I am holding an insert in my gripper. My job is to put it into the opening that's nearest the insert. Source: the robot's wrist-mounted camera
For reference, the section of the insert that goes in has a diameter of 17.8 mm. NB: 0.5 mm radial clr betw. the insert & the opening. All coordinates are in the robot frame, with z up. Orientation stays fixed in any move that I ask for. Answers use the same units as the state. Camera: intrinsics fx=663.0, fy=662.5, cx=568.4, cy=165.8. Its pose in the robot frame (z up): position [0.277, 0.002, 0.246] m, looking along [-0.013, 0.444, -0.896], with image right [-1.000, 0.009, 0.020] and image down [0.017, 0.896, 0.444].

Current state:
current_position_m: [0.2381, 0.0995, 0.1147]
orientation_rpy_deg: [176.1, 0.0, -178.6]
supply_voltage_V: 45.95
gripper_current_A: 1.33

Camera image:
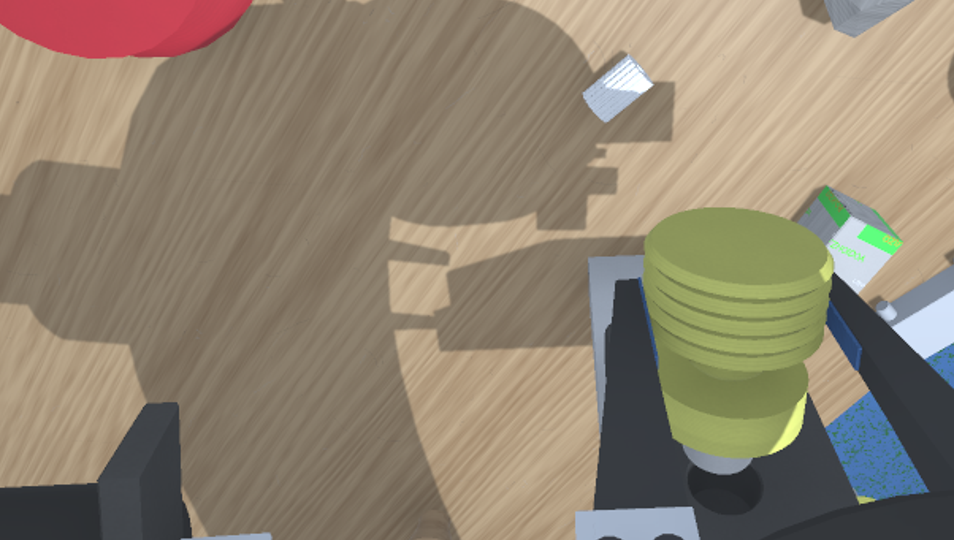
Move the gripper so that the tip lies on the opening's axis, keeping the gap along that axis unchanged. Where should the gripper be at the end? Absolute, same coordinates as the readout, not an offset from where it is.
[0.2360, 0.0995, 0.1163]
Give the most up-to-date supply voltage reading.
45.95 V
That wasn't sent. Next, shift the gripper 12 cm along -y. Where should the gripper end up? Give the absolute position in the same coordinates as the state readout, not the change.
[0.2381, -0.0205, 0.1147]
